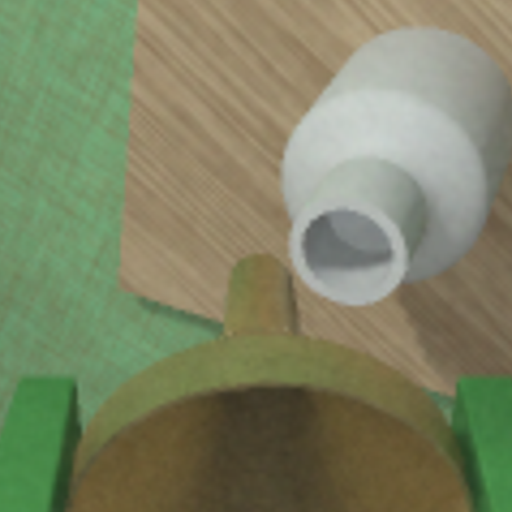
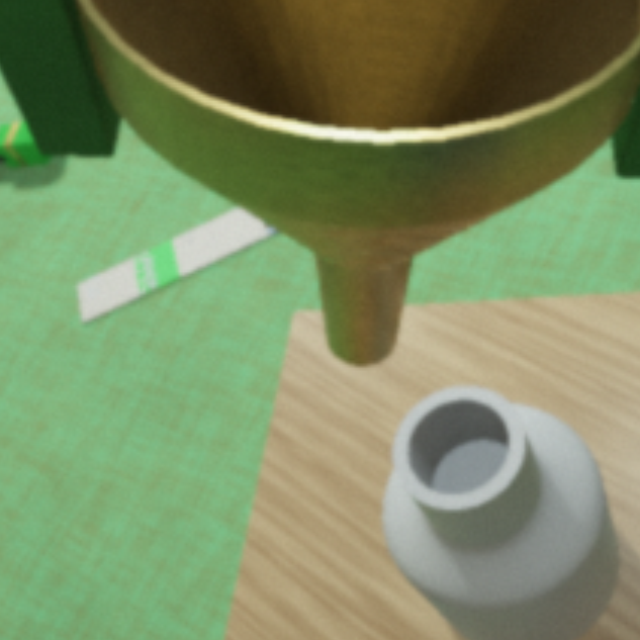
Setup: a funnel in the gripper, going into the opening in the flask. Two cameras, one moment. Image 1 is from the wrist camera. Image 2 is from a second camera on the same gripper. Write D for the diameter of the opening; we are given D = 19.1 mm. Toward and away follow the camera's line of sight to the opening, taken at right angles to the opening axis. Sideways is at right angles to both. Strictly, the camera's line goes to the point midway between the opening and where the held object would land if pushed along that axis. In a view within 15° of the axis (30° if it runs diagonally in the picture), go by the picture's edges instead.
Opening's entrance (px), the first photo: [347, 252]
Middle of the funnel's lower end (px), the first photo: [260, 281]
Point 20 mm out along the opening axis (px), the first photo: [318, 302]
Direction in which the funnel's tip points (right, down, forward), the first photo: [0.00, -0.62, 0.79]
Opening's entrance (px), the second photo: [457, 445]
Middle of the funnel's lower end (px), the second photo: [361, 336]
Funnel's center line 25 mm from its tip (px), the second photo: [364, 233]
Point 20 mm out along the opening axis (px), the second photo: [428, 393]
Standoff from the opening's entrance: 28.2 mm
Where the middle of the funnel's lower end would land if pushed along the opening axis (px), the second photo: [410, 415]
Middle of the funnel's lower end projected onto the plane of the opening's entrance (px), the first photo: [306, 211]
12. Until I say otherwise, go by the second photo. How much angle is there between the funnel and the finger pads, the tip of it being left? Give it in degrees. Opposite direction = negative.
0
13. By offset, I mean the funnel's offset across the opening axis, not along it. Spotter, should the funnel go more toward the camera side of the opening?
Yes
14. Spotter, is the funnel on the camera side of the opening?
No
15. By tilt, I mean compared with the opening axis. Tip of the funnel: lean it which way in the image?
Right
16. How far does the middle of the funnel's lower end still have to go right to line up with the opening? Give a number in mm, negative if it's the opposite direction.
+4.6
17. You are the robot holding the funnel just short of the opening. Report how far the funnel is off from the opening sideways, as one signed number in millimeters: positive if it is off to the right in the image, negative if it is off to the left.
-4.6 mm
